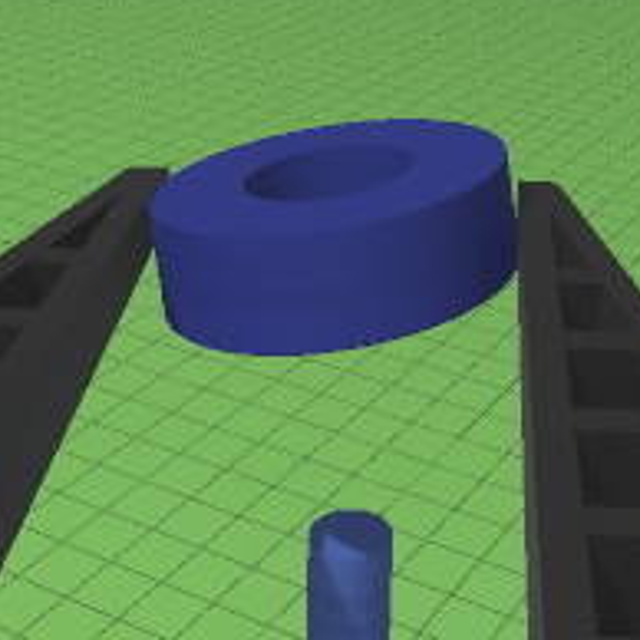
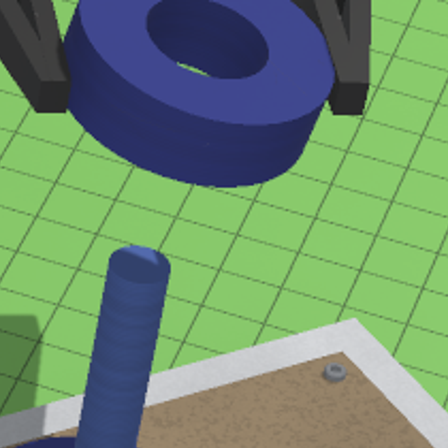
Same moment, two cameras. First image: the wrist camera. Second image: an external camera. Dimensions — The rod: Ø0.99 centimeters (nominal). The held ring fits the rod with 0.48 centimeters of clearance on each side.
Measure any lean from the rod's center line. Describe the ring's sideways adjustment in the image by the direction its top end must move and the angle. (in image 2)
Left, 10°
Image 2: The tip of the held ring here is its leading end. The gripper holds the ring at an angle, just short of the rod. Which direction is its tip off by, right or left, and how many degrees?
Left, 10 degrees
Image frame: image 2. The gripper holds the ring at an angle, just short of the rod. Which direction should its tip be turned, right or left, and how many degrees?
Right, 10 degrees
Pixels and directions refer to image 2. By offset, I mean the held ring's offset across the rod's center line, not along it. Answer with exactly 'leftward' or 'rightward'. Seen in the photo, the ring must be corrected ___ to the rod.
leftward
